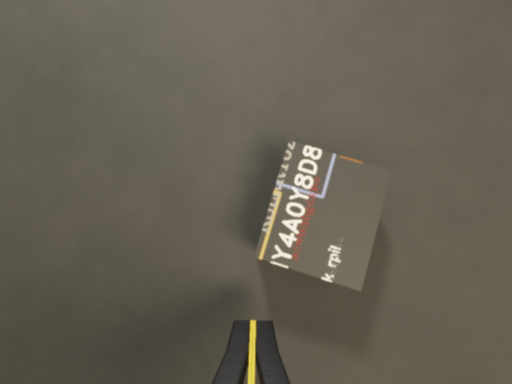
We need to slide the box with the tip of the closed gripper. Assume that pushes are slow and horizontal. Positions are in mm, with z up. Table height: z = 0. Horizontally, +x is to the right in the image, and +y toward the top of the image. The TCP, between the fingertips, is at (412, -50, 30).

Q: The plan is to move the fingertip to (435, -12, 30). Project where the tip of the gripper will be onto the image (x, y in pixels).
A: (297, 251)

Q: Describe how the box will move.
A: It slides along with almost no turn.

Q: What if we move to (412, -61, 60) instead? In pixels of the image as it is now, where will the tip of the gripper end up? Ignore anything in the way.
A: (251, 383)

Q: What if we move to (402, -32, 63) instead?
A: (226, 311)

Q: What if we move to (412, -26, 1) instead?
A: (254, 268)
